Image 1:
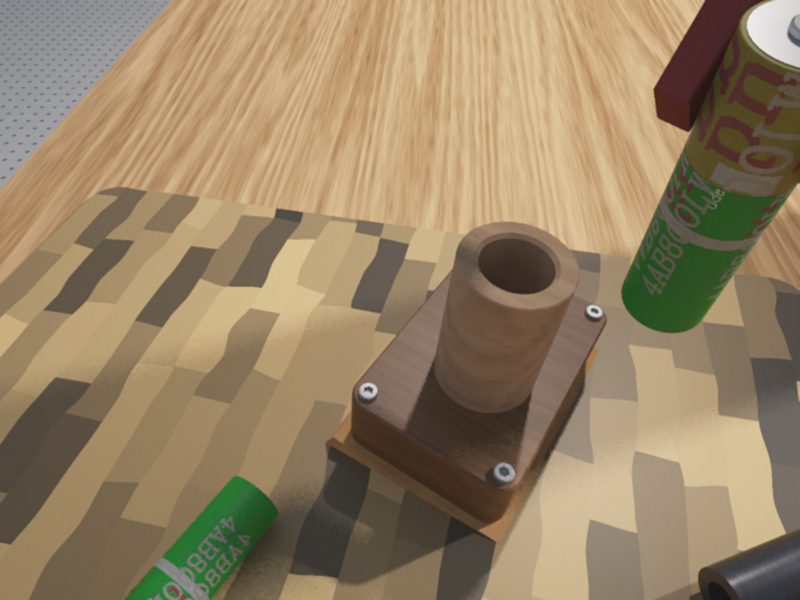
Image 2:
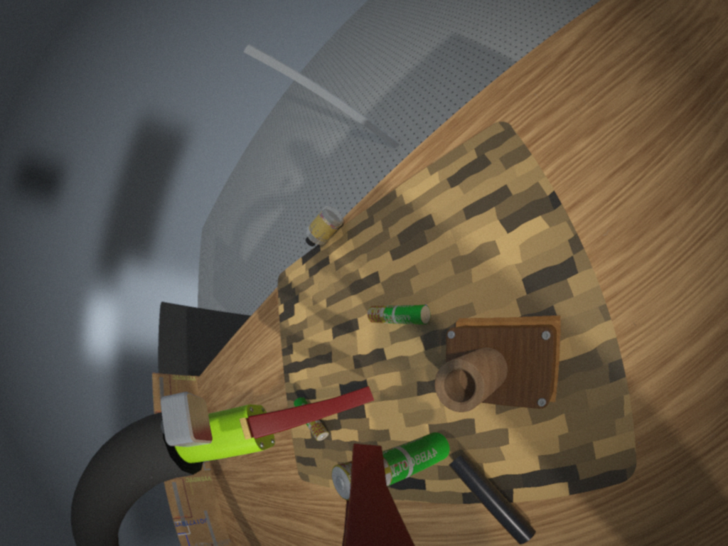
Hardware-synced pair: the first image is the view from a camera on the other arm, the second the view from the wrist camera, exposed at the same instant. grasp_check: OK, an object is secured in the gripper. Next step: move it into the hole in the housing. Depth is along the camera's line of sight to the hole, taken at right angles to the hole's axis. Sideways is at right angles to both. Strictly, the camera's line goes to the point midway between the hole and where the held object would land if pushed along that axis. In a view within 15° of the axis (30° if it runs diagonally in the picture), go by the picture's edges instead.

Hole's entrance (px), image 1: (517, 262)
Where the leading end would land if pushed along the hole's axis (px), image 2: (448, 437)
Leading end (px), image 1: (662, 298)
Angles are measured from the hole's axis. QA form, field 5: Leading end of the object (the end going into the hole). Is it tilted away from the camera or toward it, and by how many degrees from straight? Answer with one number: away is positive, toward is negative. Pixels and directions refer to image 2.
-7°
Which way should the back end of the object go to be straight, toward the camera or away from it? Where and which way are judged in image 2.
Toward the camera, by 7°.
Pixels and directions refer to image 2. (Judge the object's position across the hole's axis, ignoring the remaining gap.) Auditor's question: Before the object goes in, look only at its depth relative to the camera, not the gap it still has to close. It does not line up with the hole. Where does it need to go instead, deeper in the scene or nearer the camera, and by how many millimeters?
Nearer the camera, 26.9 mm
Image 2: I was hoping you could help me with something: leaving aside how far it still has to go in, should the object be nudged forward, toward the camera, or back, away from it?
forward
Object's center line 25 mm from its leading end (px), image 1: (703, 226)
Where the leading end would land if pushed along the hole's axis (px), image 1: (640, 335)
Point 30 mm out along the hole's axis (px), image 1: (547, 168)
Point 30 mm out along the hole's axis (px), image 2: (432, 401)
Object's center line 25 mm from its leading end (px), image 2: (406, 459)
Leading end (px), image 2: (437, 446)
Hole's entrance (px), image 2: (458, 386)
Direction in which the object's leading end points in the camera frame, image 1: [0.06, 0.55, 0.84]
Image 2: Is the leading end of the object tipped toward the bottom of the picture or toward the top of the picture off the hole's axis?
Down
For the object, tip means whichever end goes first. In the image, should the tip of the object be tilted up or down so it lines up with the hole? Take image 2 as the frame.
up
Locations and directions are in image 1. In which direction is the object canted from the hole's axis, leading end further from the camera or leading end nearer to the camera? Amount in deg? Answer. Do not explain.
10° further
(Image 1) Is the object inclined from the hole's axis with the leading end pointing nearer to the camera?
No
